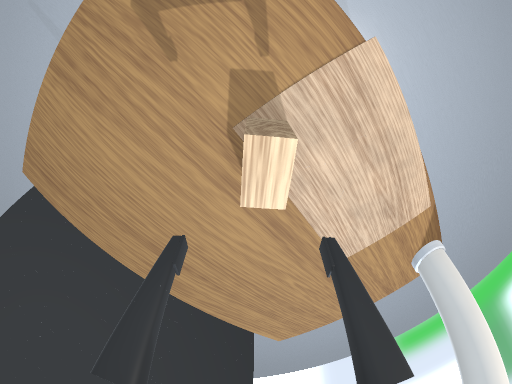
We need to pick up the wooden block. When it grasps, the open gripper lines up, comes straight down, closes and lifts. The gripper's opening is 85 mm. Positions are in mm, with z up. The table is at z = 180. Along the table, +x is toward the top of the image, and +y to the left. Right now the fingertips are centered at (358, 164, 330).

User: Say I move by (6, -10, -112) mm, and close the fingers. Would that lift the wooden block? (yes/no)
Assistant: yes

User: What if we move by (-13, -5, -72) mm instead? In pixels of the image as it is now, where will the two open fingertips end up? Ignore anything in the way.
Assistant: (214, 197) and (305, 198)

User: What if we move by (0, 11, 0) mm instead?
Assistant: (171, 240) and (304, 243)

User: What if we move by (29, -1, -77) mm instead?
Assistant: (206, 152) and (304, 153)

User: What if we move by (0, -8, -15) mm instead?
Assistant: (202, 226) and (326, 227)
